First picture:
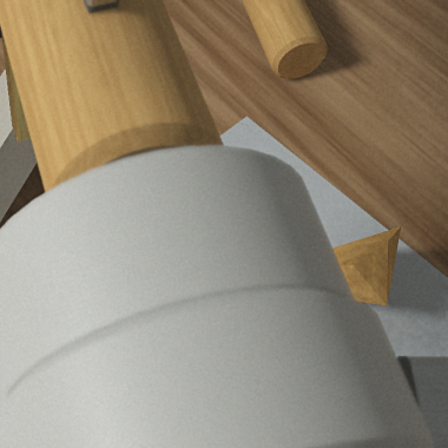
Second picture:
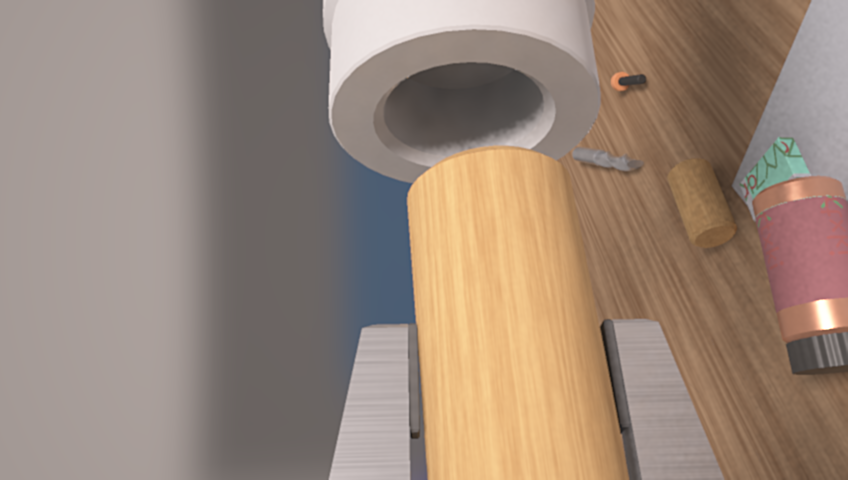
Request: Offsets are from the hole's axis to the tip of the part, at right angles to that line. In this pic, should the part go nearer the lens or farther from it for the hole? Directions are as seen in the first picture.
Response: Nearer
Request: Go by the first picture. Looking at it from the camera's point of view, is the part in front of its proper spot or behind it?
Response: behind
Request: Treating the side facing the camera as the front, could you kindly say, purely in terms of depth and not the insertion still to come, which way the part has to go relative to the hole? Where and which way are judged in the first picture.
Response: Toward the front
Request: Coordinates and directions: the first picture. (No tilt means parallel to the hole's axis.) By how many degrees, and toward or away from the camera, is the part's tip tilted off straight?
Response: 3 degrees, toward the camera.
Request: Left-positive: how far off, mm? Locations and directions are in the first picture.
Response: -2 mm
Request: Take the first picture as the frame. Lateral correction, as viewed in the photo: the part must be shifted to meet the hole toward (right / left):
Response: Left
